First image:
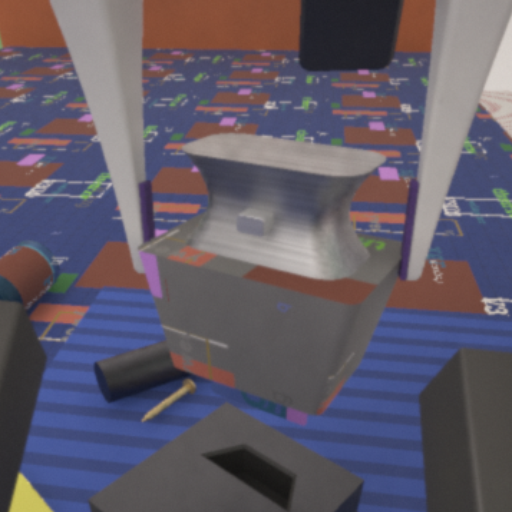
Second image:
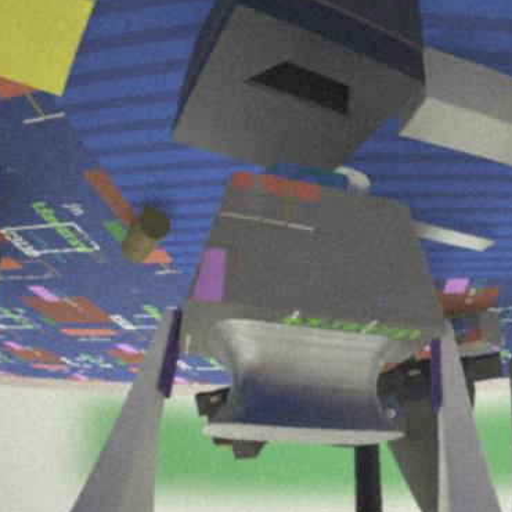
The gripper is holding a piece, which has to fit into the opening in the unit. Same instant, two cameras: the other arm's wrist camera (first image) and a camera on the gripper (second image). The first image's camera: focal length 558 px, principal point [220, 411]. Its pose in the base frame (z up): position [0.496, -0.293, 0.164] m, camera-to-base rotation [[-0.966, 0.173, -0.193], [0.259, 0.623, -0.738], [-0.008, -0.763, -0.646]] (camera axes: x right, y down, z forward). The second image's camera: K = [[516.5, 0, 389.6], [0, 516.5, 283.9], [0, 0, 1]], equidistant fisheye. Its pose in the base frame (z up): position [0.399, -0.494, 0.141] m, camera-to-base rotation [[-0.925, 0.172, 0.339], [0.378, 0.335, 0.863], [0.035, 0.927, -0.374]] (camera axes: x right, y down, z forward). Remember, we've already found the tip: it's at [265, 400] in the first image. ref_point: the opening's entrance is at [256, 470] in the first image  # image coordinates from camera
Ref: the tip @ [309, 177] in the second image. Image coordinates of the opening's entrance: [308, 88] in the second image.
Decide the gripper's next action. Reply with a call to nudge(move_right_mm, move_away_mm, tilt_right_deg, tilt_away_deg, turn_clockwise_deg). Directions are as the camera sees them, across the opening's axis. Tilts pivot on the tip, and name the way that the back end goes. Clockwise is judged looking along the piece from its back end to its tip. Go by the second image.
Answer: nudge(-1.7, -1.6, 0, 2, 11)
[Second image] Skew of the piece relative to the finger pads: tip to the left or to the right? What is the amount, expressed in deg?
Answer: 3 degrees left
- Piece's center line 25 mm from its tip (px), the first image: [270, 317]
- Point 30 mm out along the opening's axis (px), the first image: [260, 393]
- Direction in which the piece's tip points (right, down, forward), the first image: [0.00, 0.79, 0.62]
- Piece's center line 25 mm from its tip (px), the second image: [305, 268]
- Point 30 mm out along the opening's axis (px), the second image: [302, 177]
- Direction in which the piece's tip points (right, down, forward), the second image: [-0.04, -0.91, 0.41]
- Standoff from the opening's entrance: 29 mm
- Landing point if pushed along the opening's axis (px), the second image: [314, 92]
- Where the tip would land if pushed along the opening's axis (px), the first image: [260, 474]
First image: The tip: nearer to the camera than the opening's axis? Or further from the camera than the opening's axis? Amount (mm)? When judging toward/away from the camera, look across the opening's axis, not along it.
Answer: 2 mm nearer
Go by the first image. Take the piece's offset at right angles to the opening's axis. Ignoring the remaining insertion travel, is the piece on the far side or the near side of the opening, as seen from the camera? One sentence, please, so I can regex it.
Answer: It is on the near side.
